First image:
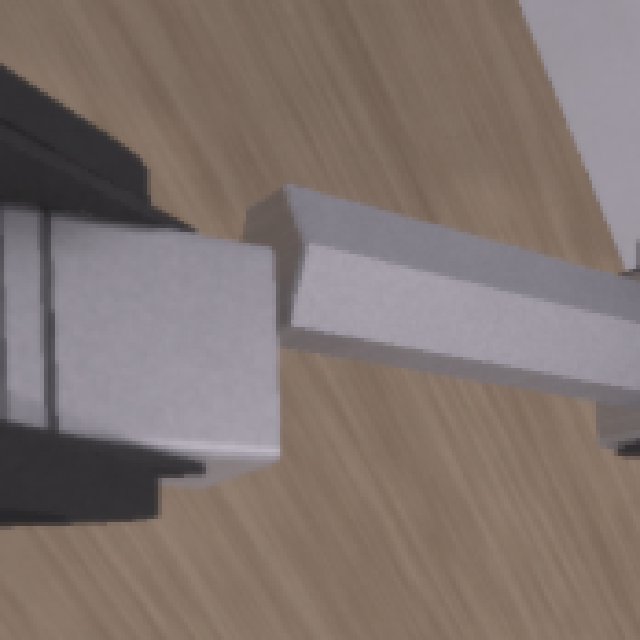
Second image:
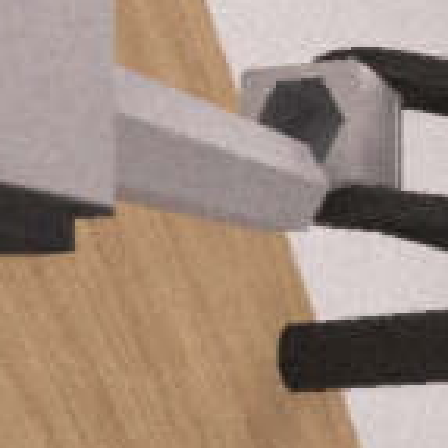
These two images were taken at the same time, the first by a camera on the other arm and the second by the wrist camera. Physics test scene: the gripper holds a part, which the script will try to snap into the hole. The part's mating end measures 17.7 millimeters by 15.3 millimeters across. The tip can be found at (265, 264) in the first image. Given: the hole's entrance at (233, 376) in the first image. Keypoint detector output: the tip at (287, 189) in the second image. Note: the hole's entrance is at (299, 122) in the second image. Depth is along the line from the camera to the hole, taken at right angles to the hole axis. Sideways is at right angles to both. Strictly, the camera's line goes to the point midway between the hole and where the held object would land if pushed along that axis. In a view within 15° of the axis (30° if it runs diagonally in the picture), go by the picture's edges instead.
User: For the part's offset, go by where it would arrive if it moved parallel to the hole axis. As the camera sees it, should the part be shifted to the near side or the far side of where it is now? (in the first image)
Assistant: the near side
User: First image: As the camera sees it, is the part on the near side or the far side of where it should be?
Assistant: the far side
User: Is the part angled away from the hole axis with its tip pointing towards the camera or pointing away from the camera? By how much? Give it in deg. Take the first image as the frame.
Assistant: 4 deg towards
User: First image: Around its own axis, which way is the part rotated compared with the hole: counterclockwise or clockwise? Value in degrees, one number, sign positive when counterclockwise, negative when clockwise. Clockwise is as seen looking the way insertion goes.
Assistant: 0
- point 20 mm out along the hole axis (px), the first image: (398, 394)
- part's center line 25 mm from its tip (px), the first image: (450, 305)
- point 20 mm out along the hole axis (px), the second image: (248, 96)
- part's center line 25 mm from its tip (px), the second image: (206, 164)
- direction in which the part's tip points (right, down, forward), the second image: [0.39, -0.01, 0.92]
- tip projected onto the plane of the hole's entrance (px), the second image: (296, 193)
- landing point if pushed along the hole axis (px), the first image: (227, 257)
